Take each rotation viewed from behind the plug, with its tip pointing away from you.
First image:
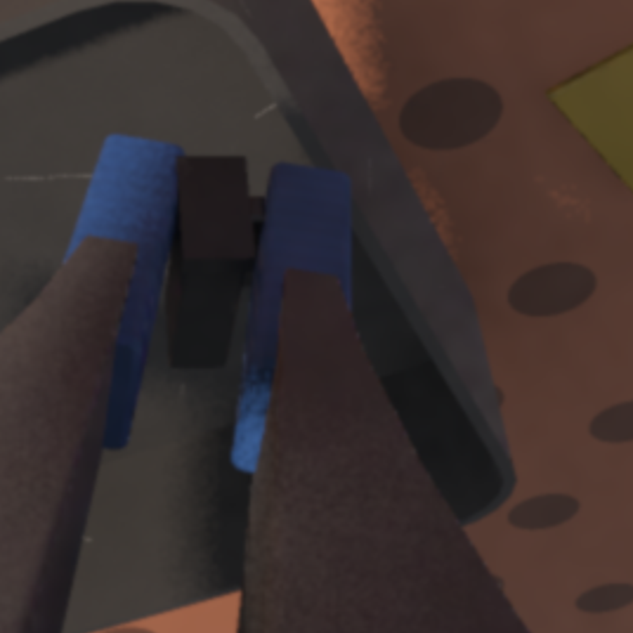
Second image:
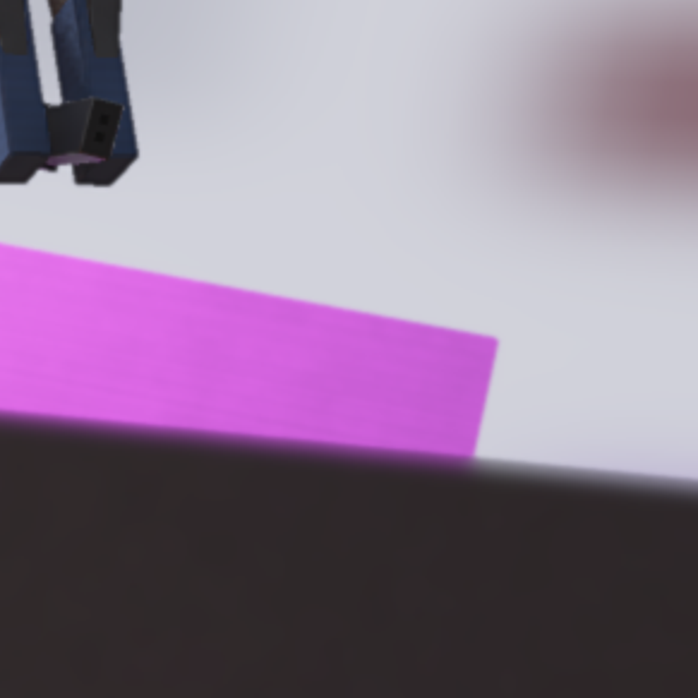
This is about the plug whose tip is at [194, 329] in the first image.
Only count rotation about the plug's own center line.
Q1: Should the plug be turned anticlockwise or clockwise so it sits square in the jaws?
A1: Clockwise
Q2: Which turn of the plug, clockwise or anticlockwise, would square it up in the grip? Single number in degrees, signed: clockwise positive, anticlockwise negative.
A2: 12
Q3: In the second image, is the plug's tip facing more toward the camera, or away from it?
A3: Toward
